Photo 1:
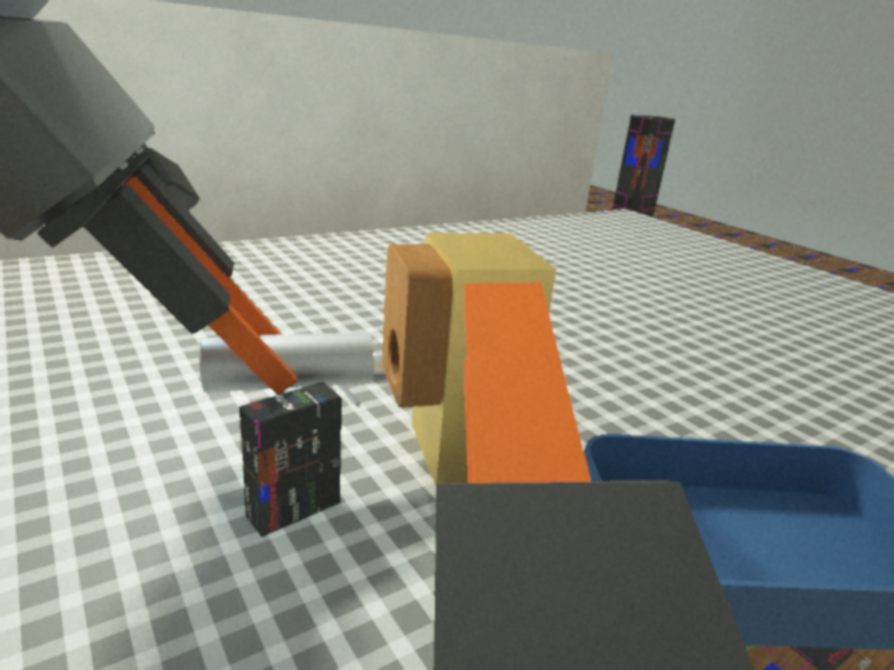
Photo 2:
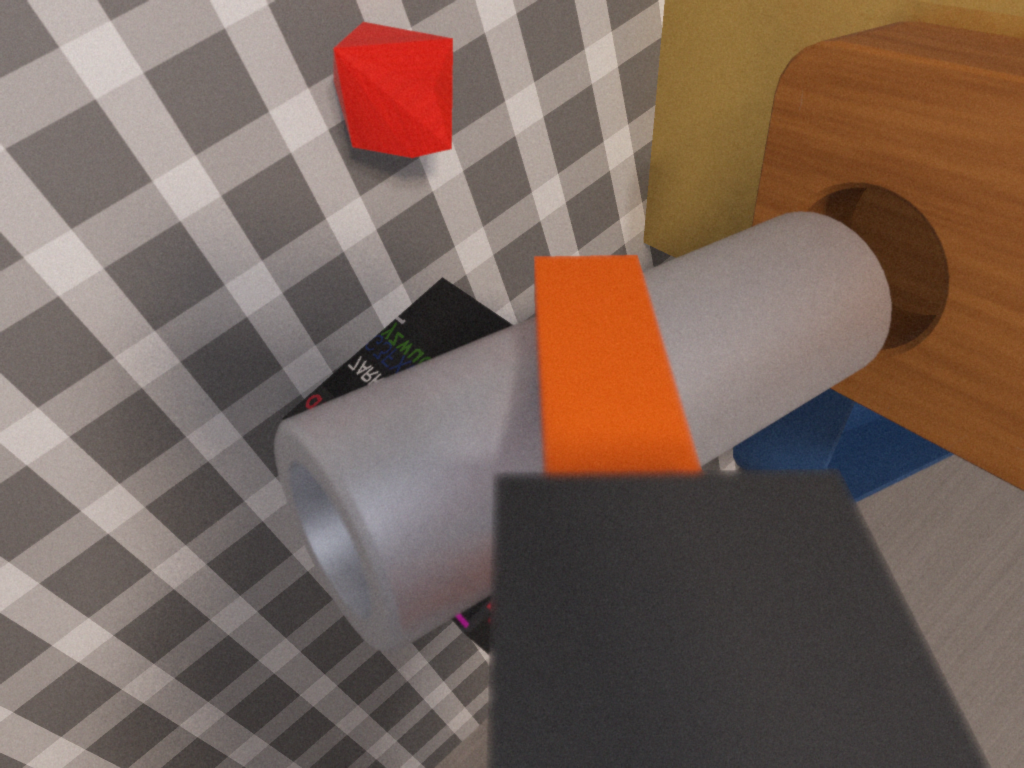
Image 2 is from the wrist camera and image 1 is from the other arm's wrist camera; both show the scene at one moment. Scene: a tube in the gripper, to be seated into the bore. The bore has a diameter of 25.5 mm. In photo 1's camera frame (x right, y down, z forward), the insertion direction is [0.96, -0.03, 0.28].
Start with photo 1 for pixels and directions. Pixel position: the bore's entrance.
(393, 356)

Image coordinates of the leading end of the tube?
(369, 357)

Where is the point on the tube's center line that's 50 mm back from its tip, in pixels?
(262, 362)

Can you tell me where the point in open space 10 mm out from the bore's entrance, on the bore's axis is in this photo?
(373, 357)

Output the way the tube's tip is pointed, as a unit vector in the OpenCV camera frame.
[0.96, -0.04, 0.28]

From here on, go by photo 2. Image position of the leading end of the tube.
(808, 297)

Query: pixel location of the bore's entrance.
(857, 273)

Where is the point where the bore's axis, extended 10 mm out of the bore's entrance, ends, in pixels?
(816, 293)

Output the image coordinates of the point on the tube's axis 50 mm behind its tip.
(538, 434)

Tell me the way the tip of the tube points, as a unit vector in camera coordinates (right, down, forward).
[0.80, -0.36, 0.48]

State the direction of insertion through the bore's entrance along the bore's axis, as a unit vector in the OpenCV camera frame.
[0.80, -0.36, 0.48]

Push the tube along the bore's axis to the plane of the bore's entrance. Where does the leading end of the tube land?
(856, 273)

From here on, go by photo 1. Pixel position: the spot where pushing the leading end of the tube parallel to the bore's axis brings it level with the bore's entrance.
(393, 356)
